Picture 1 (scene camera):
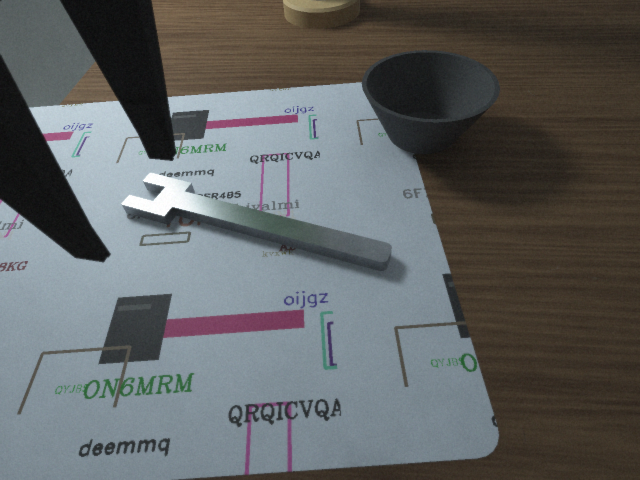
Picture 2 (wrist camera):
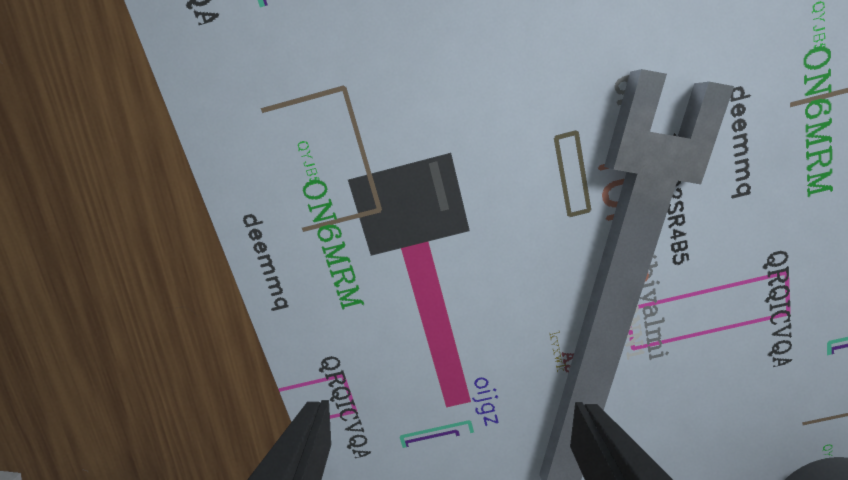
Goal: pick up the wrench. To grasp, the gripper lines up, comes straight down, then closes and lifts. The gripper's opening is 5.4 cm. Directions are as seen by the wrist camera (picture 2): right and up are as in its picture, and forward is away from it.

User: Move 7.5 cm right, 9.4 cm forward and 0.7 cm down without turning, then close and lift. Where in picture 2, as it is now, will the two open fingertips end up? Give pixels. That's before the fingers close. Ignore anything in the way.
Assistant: (548, 348) and (672, 349)

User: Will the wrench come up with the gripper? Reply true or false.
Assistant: true
